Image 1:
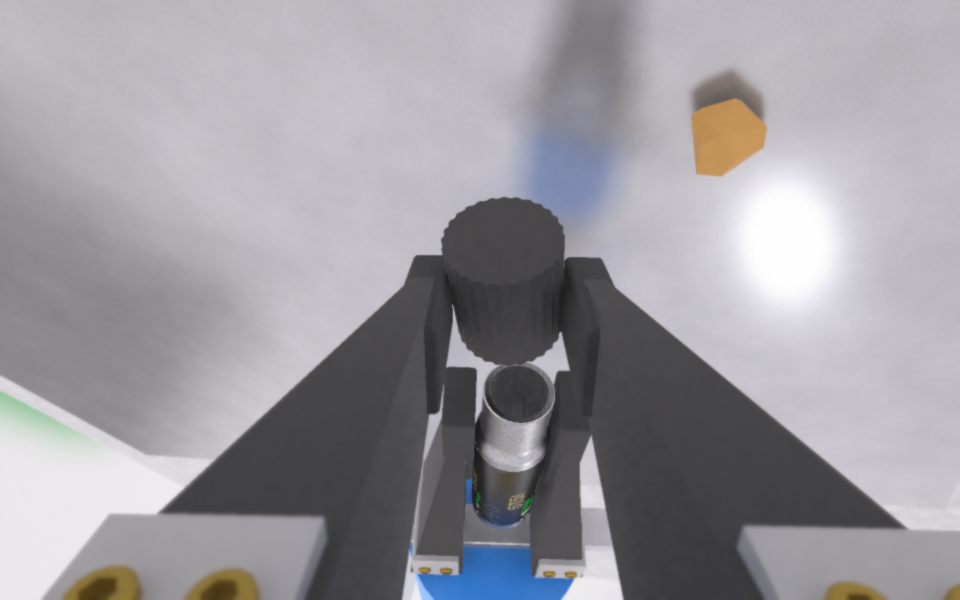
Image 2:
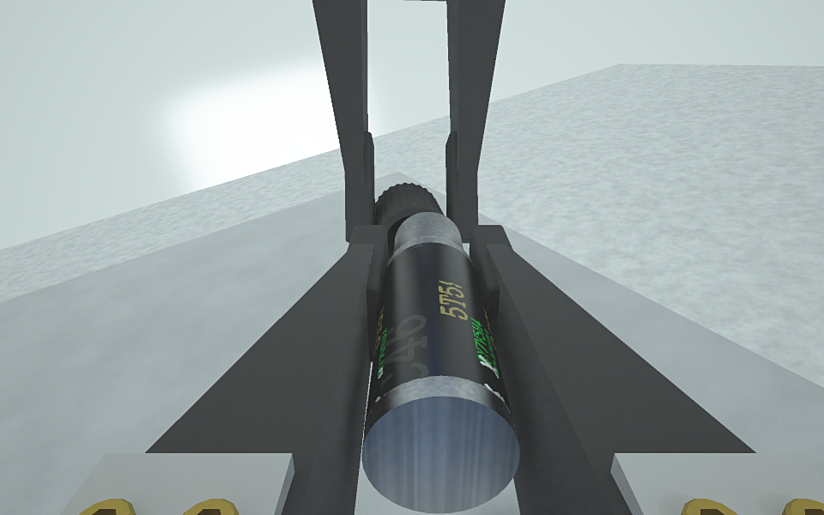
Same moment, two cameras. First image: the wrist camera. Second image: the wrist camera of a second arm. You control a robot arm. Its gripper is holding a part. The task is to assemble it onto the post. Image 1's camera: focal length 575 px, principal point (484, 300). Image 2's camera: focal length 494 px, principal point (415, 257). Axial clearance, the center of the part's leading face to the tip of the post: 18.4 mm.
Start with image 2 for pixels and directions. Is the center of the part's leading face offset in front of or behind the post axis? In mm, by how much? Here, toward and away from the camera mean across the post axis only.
behind, 8.1 mm

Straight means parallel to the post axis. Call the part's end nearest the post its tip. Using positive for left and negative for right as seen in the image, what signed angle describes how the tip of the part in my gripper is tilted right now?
-7.0°

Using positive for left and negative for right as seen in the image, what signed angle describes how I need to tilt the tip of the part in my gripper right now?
7.0°
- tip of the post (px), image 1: (519, 391)
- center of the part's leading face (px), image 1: (509, 321)
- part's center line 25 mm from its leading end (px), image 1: (503, 248)
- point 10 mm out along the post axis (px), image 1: (522, 370)
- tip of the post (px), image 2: (428, 242)
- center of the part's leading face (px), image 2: (415, 244)
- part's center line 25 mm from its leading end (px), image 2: (406, 217)
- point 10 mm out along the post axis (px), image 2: (427, 229)
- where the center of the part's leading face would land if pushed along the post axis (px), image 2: (415, 269)
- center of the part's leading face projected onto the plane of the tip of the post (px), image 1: (505, 363)
